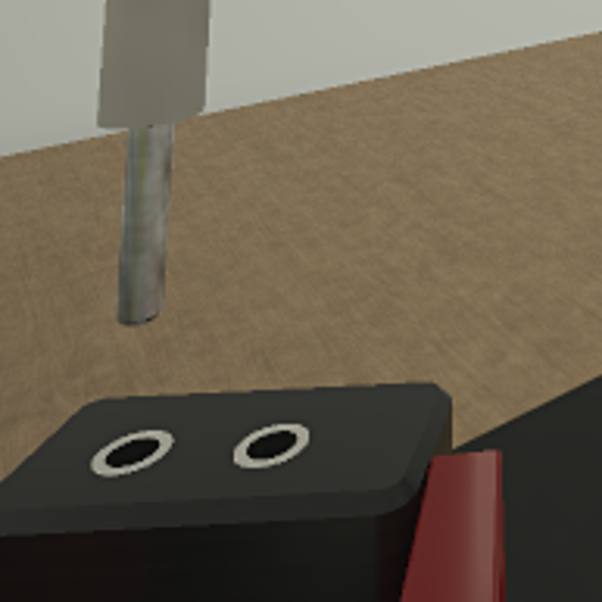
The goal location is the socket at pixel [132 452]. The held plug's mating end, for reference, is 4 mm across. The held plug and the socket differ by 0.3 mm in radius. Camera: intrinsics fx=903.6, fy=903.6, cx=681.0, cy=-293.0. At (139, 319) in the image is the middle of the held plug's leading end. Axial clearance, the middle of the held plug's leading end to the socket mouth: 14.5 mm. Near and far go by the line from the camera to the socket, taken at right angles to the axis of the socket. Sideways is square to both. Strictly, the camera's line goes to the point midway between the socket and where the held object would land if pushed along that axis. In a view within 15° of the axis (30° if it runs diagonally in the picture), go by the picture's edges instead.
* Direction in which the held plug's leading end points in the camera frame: [0.03, 0.98, -0.17]
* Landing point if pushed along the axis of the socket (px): (128, 493)

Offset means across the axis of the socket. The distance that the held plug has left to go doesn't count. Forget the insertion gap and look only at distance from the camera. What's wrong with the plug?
Too close to the camera.

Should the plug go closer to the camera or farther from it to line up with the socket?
Farther
